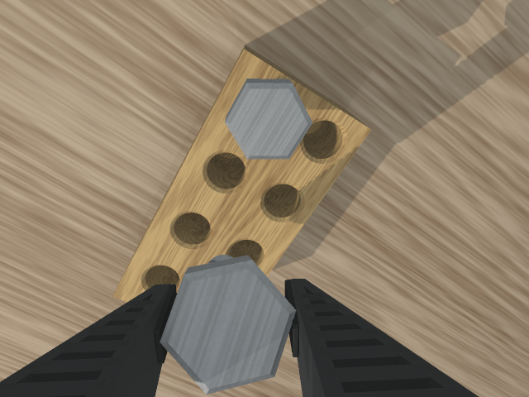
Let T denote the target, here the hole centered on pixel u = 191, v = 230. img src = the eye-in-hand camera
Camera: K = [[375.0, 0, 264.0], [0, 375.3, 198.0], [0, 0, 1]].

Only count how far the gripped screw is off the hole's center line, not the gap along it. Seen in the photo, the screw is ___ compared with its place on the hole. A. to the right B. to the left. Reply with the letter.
A
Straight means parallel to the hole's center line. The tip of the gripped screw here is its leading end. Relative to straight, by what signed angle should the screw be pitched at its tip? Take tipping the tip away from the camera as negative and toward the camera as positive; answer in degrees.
+28°
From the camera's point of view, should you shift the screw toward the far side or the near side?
The near side
